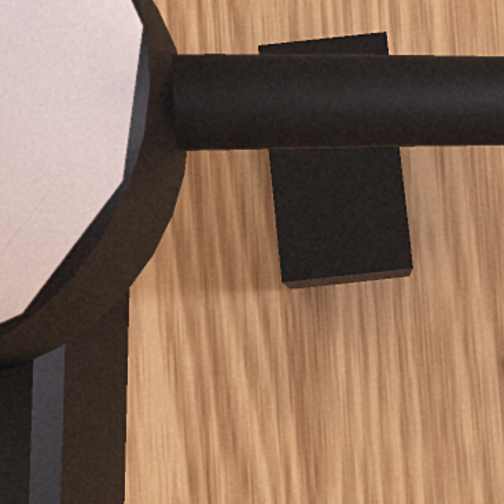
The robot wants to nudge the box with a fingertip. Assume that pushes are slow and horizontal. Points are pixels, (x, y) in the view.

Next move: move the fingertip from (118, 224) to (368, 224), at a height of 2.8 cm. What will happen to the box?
It slides, and turns counterclockwise by about 35° (seen from above).
